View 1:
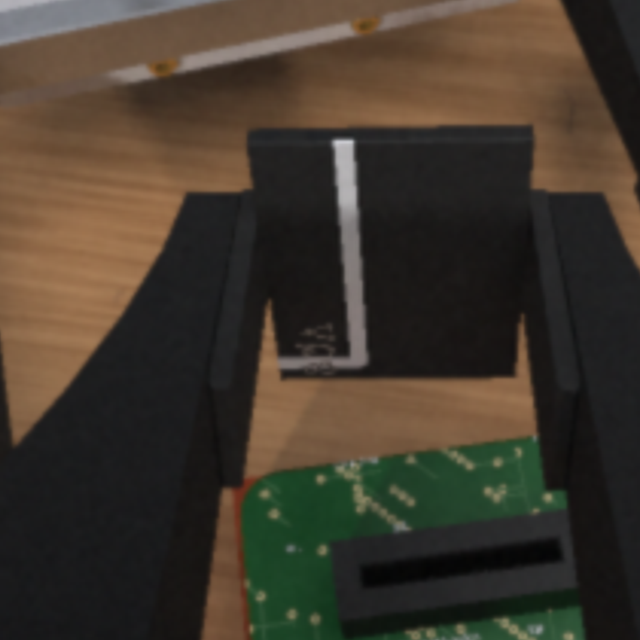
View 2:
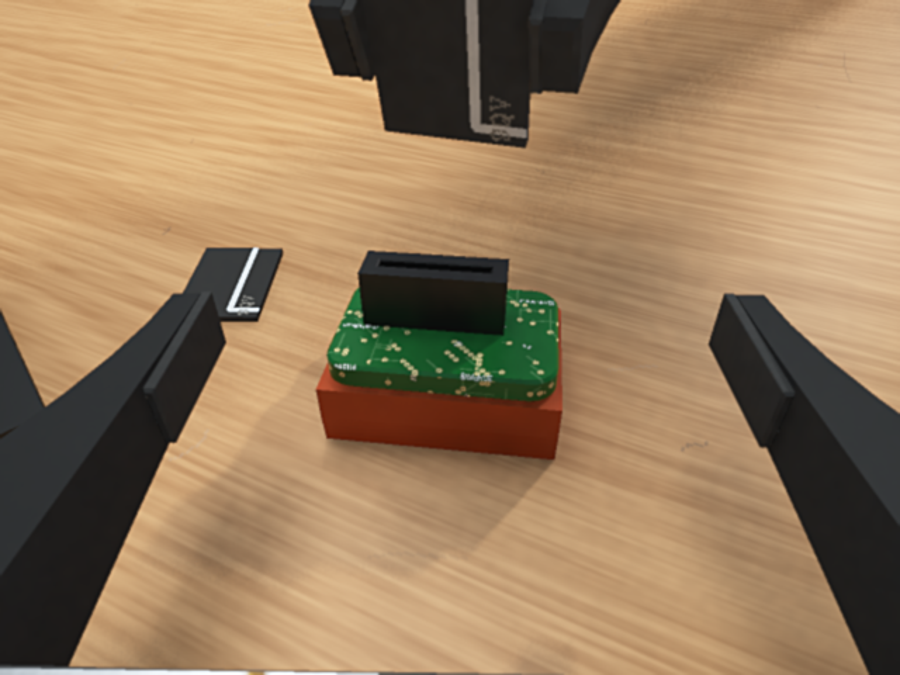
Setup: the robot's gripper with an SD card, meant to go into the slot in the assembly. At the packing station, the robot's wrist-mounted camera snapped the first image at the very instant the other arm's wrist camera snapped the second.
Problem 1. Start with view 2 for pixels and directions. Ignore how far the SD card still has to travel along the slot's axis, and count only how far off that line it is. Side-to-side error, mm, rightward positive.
4.2 mm
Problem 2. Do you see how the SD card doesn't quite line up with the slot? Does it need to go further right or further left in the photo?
It needs to go further left.
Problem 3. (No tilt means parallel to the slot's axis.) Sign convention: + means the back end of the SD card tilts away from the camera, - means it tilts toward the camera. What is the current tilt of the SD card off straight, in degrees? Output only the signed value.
-17
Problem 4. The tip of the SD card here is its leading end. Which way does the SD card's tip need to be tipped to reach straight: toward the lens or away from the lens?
Toward the lens, by 17°.
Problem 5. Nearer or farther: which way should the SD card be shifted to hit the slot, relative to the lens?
Farther
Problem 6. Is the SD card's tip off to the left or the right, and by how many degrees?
The right, 3°
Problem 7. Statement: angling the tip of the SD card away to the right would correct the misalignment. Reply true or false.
false
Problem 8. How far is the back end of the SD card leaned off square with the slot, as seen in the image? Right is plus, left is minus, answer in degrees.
-3°
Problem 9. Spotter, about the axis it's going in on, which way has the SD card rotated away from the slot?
Clockwise
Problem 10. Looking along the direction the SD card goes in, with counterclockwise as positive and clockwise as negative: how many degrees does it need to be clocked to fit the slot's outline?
8°
